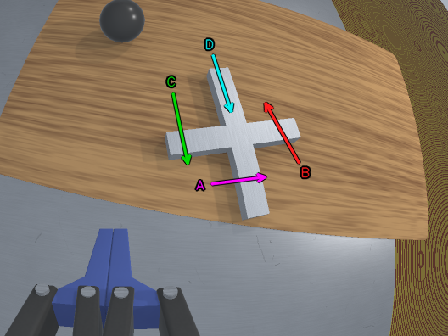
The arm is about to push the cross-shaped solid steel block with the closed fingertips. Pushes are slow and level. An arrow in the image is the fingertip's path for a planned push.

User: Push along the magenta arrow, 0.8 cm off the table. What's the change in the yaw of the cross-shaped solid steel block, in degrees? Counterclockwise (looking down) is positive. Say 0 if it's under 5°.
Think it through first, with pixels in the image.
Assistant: The push goes from (212, 183) to (264, 177).
In the image, it goes mostly right.
The center of mass is at (237, 137).
The push's line passes below the center of mass.
Pushing right, below the center of mass, turns it counterclockwise.
Answer: 24
